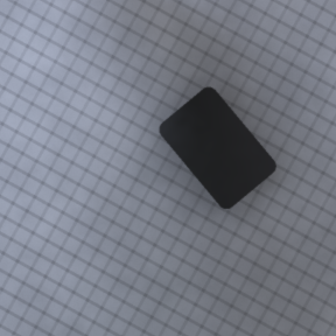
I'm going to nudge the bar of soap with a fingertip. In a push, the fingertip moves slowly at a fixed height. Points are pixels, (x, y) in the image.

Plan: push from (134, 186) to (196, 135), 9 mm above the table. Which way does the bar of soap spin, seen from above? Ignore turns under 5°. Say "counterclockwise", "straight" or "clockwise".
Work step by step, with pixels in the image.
In the image, it goes mostly right.
The center of mass is at (218, 148).
The push's line passes above the center of mass.
Pushing right, above the center of mass, turns it clockwise.
Answer: clockwise
